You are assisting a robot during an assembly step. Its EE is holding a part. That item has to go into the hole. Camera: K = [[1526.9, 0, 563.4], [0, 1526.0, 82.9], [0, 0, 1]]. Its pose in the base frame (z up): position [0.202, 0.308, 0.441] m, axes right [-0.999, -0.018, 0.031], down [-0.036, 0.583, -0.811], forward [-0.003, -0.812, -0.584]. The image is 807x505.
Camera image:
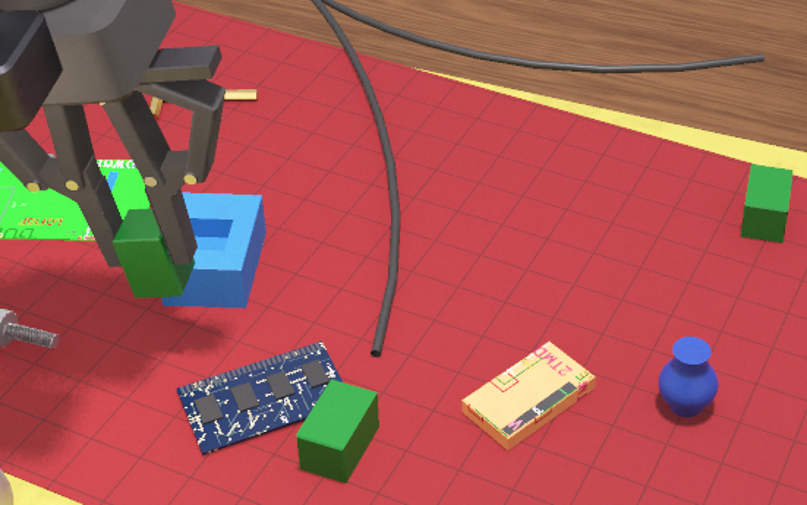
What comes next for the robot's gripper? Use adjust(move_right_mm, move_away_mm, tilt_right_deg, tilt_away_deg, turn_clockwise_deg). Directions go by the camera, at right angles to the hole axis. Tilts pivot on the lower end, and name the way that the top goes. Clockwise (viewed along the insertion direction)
adjust(17.7, 35.0, 9, -3, -4)

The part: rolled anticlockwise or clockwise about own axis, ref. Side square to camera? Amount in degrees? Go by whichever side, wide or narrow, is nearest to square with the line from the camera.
Clockwise, 30.8°

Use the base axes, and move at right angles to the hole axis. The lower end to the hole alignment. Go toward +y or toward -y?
-y

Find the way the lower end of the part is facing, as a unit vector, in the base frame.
[-0.17, 0.00, -0.99]

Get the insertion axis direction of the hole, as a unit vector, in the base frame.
[0.00, 0.00, -1.00]
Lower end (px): x=166, y=281
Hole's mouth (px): x=205, y=234
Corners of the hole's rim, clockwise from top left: x=187, y=218, x=233, y=219, x=224, y=250, x=176, y=249
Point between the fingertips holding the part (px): x=153, y=256
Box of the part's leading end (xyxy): [137, 265, 193, 298]
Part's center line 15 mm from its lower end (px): x=154, y=252
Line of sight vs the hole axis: 49.4°
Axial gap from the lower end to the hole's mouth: 9.7 mm
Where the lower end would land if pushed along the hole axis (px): x=169, y=299
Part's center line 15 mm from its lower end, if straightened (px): x=161, y=252
